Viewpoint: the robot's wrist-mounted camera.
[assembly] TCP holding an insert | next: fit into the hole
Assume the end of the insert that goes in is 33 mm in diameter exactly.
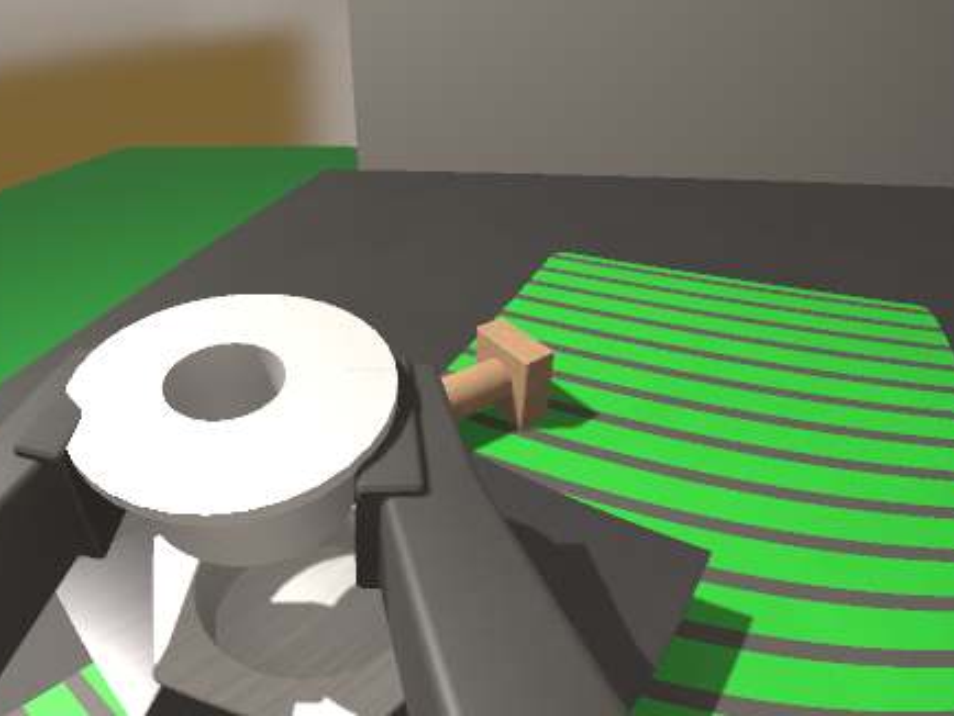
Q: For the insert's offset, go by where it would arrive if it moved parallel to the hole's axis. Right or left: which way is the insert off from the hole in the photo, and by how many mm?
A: Left, 4.3 mm
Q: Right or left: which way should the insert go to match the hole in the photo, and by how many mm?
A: Right, 4.3 mm
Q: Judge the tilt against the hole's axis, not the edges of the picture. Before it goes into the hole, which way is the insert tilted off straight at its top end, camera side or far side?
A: Camera side
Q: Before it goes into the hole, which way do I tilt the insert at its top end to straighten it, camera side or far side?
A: Far side
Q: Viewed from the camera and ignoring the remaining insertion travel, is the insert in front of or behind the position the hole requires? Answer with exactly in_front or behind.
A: behind
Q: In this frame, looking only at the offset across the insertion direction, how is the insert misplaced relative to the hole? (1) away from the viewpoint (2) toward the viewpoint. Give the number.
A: 1
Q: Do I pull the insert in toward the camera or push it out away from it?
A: Pull it in toward the camera, 5.5 mm.
